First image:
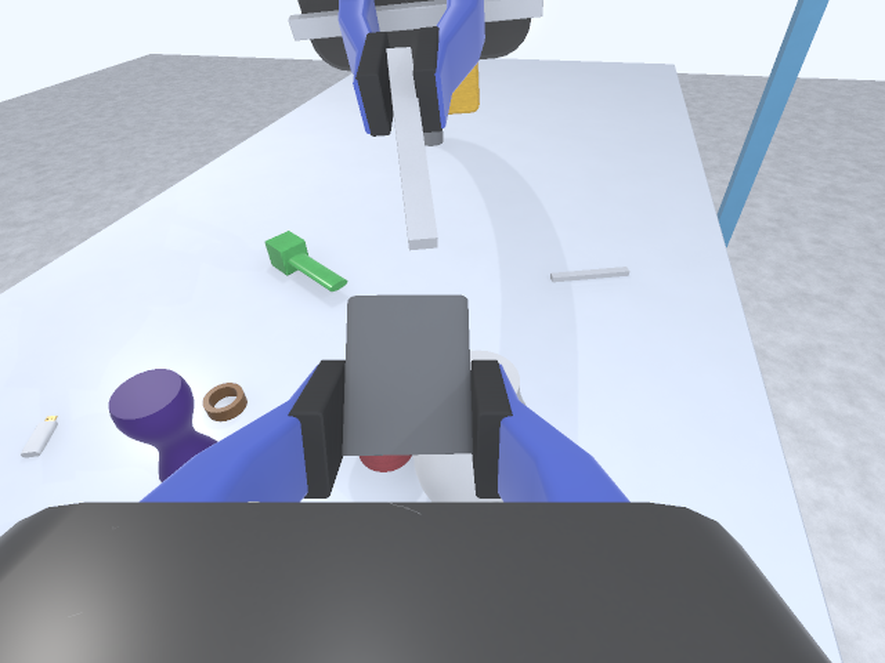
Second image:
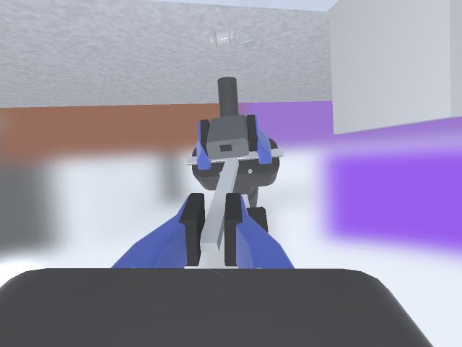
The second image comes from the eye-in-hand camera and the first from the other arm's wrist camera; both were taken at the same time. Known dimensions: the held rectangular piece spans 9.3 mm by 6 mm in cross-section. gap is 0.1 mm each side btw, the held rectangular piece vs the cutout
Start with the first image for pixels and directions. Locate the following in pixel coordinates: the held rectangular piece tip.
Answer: (423, 244)

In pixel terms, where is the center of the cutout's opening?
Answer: (404, 305)

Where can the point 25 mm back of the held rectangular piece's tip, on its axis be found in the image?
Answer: (415, 181)

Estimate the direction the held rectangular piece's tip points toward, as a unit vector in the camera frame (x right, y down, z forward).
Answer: [0.13, 0.92, -0.38]

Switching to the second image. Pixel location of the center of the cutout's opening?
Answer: (225, 148)

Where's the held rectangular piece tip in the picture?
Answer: (232, 161)

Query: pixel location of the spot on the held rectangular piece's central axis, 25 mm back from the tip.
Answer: (227, 179)

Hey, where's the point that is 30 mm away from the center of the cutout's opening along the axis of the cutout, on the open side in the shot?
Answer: (224, 170)

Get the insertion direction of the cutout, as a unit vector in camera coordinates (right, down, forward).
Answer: [0.02, -0.61, 0.79]

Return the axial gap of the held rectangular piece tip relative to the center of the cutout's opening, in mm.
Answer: 20.4

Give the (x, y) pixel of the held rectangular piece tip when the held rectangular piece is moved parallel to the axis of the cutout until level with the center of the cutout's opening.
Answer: (232, 147)

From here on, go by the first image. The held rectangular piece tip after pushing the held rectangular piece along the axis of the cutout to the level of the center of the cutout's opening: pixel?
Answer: (423, 305)

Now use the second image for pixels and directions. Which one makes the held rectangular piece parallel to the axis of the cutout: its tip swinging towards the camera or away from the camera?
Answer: towards

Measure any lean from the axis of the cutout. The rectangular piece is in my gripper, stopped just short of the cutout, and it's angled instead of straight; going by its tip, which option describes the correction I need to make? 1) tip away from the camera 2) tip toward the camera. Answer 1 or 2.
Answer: 2

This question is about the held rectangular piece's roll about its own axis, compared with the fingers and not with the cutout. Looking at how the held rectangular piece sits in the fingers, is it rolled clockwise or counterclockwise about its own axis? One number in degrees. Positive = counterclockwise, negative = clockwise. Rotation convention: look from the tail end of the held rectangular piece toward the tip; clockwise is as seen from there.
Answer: 8

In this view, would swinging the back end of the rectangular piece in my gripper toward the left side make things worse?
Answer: Yes

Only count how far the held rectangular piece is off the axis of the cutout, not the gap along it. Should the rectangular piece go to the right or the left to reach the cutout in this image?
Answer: The left

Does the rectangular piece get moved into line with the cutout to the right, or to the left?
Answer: left
